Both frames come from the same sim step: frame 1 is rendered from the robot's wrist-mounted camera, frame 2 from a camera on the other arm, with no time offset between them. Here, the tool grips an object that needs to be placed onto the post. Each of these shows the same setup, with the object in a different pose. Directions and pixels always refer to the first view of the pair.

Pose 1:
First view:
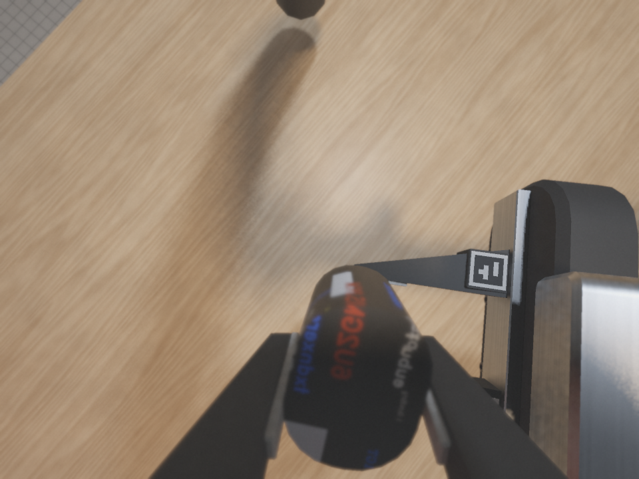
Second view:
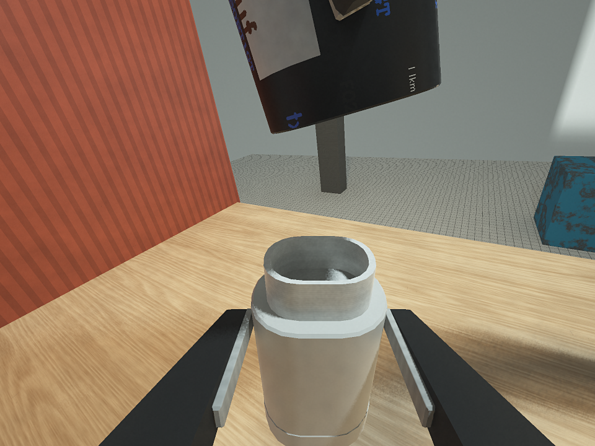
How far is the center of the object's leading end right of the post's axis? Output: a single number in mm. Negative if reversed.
-2.5
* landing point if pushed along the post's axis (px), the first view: [340, 305]

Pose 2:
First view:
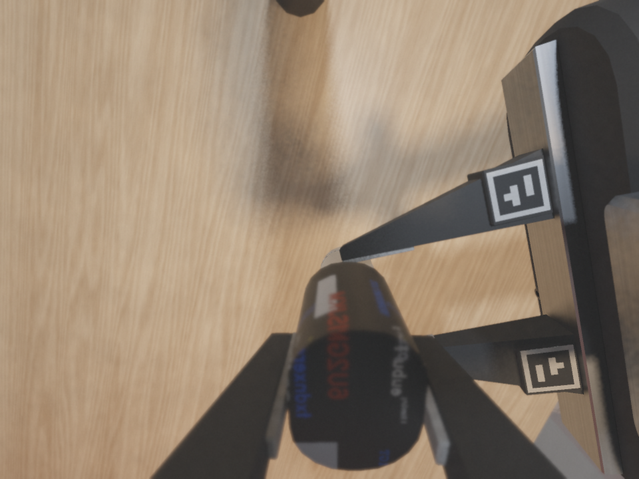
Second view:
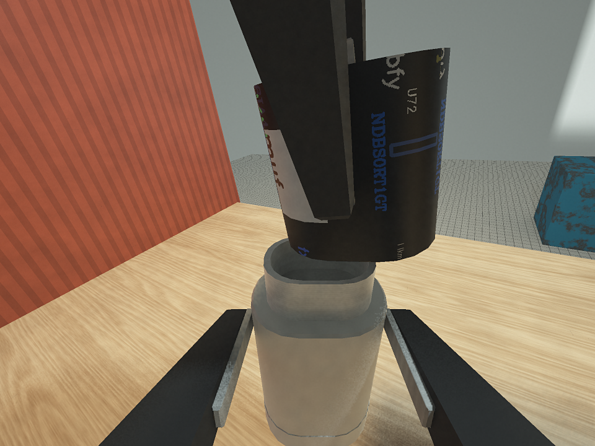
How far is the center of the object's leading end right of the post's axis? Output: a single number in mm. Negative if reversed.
-1.6
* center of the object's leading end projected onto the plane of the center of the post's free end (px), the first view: [346, 303]

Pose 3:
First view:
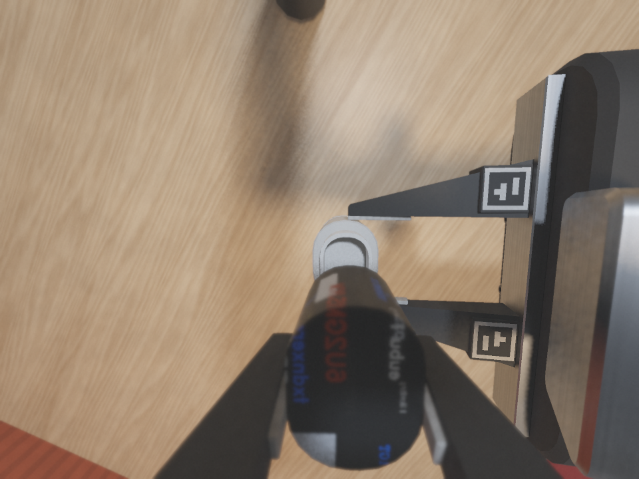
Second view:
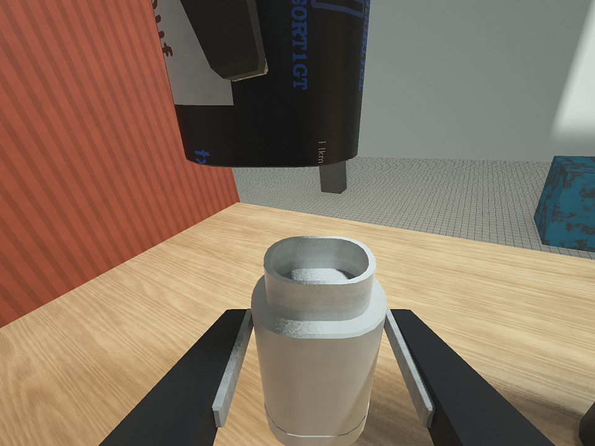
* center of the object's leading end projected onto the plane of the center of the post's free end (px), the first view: [347, 290]
